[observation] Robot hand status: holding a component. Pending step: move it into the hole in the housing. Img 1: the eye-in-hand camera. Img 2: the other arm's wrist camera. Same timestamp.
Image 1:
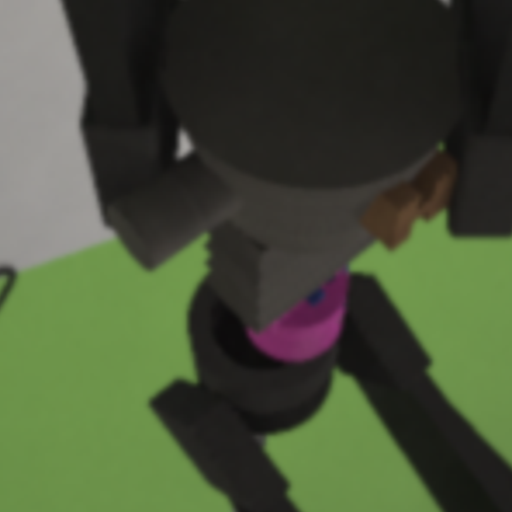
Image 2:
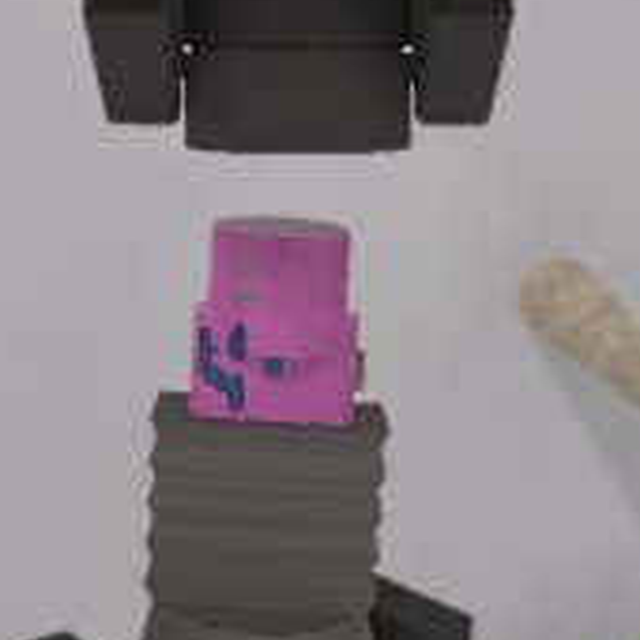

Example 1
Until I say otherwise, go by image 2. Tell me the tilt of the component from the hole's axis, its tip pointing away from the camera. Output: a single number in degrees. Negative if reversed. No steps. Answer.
-1
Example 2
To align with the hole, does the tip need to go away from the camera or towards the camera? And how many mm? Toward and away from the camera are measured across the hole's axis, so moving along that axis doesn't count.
Away, 5.1 mm
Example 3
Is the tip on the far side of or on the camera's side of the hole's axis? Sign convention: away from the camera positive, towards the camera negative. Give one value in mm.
-5.1
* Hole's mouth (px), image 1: (263, 320)
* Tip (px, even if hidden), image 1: (293, 318)
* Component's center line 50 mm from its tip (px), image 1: (310, 126)
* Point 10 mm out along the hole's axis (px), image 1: (262, 294)
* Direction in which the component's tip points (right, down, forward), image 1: [-0.06, 0.60, 0.80]
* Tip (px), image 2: (281, 226)
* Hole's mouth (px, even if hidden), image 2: (298, 147)
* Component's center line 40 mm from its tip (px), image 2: (260, 588)
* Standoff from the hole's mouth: 7.7 mm
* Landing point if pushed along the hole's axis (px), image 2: (281, 150)
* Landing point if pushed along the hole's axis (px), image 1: (292, 336)
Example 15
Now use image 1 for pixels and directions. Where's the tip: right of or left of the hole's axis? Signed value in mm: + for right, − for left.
4.6
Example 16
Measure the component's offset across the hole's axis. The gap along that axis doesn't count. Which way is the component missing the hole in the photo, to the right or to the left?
It's missing it to the right.
